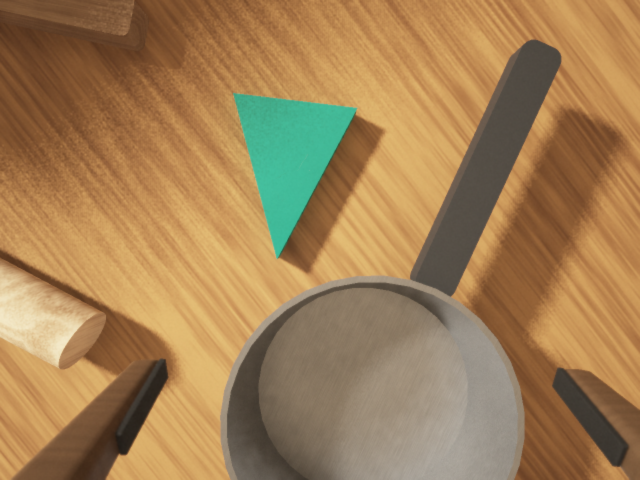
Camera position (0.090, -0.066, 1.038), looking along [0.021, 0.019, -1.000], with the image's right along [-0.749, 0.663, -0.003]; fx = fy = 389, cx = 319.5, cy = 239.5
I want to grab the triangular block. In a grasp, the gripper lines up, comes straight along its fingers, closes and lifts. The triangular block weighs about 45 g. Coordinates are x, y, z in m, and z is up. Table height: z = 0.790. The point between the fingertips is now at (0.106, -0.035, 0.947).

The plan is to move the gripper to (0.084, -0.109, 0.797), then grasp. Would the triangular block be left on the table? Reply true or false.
false
